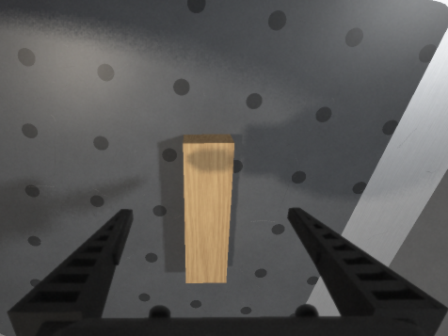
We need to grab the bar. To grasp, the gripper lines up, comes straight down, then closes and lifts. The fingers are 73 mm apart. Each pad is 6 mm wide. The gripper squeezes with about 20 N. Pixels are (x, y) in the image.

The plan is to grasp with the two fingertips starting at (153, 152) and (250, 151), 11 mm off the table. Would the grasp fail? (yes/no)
no
